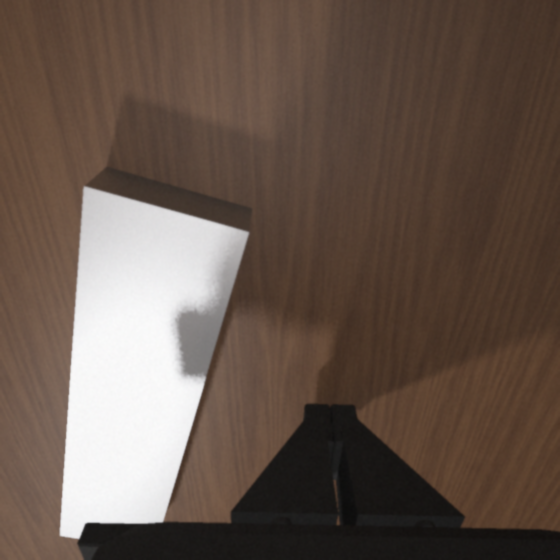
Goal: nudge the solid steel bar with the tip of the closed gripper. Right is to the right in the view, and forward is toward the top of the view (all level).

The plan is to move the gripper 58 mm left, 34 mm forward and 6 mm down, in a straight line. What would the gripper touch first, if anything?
The solid steel bar
